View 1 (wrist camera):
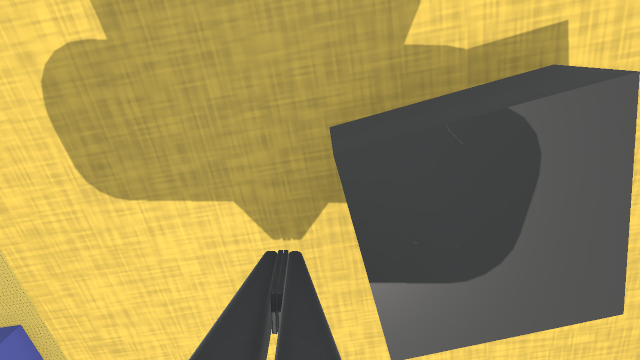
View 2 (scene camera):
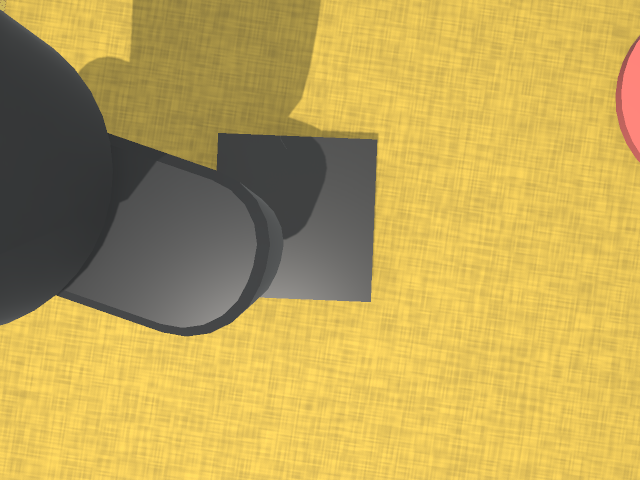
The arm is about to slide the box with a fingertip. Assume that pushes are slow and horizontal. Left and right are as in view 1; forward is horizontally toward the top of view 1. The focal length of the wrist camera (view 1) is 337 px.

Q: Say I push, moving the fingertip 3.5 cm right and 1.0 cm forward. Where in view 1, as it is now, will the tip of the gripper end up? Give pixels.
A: [393, 241]

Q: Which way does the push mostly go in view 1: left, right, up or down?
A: right

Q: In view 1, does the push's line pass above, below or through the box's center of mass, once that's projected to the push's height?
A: Through it

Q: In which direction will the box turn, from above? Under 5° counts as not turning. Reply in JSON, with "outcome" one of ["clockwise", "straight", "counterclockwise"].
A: {"outcome": "straight"}

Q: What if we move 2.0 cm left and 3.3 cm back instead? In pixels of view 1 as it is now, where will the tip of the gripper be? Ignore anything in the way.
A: [231, 344]

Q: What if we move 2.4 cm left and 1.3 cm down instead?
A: [220, 246]
